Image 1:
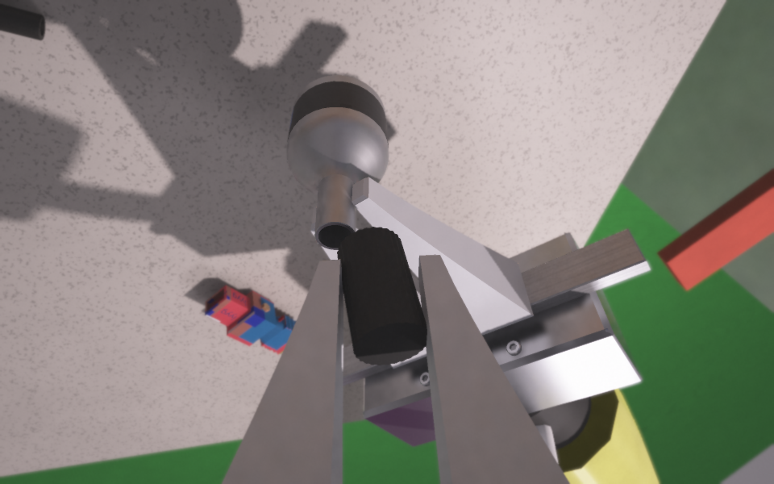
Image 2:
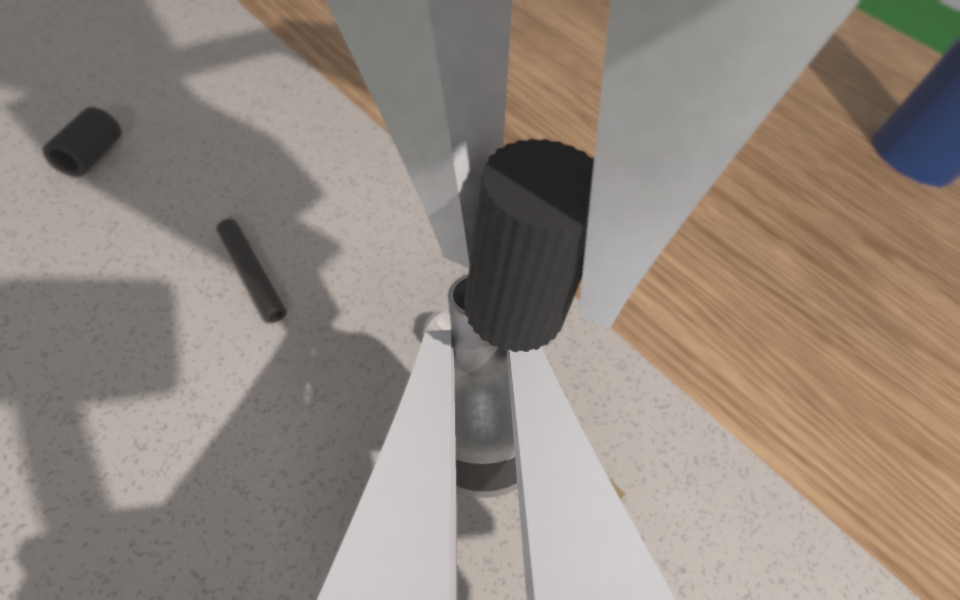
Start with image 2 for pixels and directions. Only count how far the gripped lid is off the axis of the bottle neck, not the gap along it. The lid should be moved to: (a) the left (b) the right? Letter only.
a

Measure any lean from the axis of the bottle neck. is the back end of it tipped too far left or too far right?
right

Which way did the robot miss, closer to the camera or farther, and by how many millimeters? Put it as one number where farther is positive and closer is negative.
-6.3 mm

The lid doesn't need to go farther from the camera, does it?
Yes, it does.

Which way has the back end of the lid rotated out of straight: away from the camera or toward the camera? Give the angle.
Toward the camera, 3.9°
